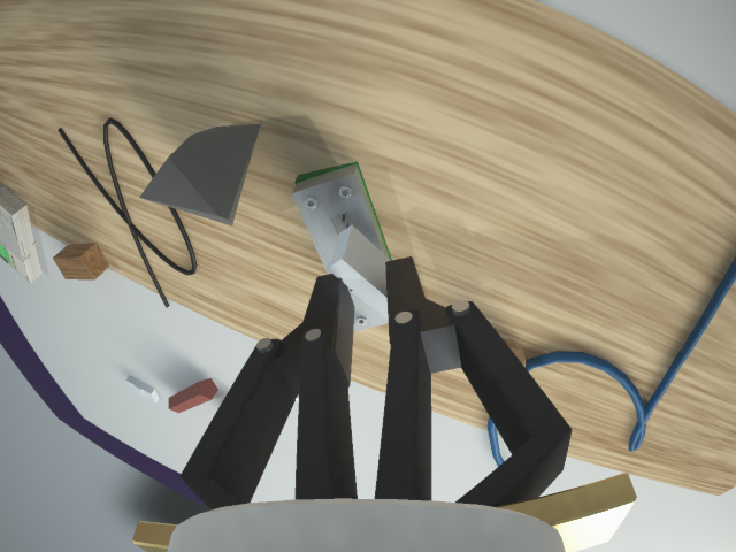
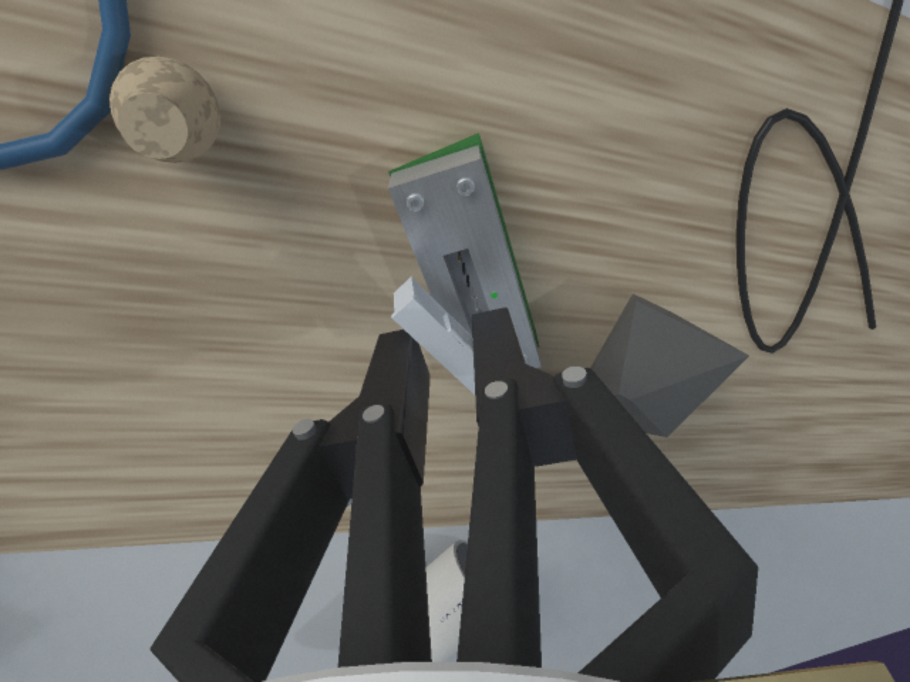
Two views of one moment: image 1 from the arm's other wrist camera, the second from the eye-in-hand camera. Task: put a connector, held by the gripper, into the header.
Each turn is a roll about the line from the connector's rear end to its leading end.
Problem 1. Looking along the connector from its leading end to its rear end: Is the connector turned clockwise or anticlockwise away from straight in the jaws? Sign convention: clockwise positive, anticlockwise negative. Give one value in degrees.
27.8

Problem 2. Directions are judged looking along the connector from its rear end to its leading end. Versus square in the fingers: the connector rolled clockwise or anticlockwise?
anticlockwise

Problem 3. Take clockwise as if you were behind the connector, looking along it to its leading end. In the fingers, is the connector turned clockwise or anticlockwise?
anticlockwise

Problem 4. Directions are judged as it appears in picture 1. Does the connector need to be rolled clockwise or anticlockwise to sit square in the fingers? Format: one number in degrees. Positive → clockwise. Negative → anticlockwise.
27.8
